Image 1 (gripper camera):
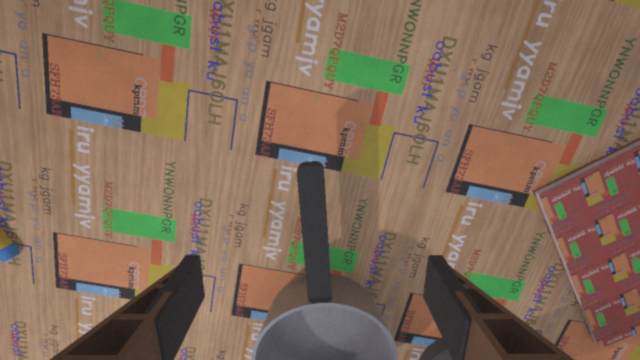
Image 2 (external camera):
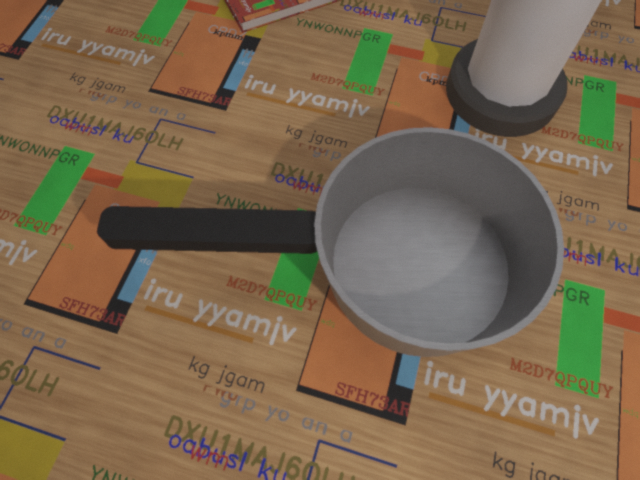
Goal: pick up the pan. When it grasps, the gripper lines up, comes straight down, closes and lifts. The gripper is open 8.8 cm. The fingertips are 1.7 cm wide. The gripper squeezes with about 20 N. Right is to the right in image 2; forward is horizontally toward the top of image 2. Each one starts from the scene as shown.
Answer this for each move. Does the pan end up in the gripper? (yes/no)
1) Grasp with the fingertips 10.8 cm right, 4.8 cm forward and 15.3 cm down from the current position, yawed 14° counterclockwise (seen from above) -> no
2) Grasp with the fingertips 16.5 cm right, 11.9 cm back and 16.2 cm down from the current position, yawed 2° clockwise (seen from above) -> no
